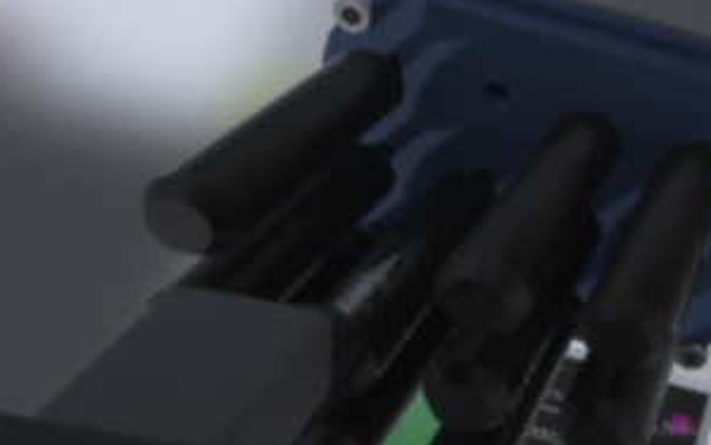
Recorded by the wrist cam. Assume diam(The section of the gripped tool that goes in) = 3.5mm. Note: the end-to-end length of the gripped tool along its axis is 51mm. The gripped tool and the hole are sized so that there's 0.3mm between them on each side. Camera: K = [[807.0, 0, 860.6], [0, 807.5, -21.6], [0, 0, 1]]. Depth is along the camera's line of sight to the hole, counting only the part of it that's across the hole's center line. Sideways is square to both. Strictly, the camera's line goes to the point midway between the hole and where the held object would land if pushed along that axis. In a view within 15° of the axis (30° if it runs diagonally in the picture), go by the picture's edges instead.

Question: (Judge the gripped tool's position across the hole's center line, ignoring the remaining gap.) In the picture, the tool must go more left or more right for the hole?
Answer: More left

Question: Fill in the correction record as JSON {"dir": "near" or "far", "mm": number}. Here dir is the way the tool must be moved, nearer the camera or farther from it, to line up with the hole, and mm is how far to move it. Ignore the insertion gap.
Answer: {"dir": "near", "mm": 4.5}

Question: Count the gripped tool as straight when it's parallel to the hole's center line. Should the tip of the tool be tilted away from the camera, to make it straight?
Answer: Yes

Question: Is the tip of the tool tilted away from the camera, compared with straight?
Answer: No

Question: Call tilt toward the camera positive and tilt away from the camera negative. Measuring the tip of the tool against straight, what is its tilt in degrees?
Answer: +3°
